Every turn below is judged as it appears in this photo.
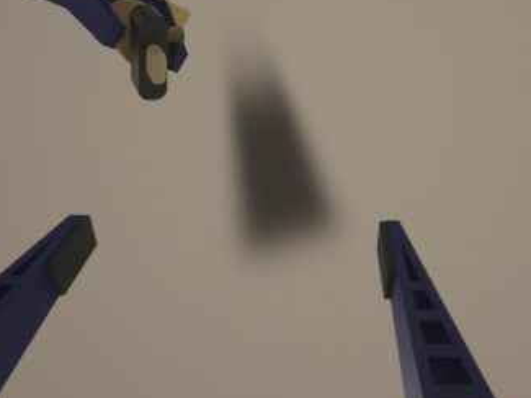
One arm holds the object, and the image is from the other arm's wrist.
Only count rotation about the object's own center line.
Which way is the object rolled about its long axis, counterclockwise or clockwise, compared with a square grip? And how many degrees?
counterclockwise, 27.6°
